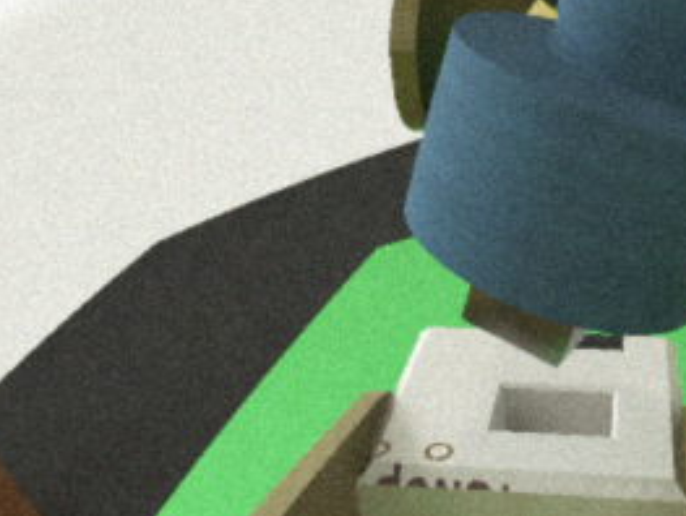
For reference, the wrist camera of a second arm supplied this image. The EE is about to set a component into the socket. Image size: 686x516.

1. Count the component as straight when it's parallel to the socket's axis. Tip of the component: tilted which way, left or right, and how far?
16.8° to the left
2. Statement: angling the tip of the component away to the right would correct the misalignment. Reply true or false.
true
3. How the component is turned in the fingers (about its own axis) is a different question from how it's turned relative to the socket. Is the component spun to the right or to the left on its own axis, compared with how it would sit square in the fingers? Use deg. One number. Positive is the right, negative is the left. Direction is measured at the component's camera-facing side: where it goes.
-15.2
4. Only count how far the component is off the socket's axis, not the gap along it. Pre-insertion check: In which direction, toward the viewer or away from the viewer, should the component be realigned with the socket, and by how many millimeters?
Away from the viewer, 1.9 mm
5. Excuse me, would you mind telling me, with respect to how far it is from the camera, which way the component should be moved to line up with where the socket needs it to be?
Farther from the camera
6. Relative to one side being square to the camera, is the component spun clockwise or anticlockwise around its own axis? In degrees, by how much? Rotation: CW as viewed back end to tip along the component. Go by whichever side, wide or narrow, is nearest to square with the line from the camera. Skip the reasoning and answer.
clockwise, 14.5°
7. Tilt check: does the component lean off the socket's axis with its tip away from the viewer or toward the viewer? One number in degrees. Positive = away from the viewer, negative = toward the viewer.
7.4
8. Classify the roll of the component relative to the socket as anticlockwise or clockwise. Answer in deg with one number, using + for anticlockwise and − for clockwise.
-18.2
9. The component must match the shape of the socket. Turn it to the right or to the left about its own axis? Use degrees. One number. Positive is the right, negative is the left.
18.2
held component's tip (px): (524, 328)
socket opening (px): (555, 408)
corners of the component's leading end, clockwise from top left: (463, 320), (495, 292), (583, 336), (555, 368)
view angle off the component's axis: 57.2°
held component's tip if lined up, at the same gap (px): (557, 322)
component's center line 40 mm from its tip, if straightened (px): (525, 13)
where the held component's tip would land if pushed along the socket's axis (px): (525, 415)
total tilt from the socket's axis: 18.3°
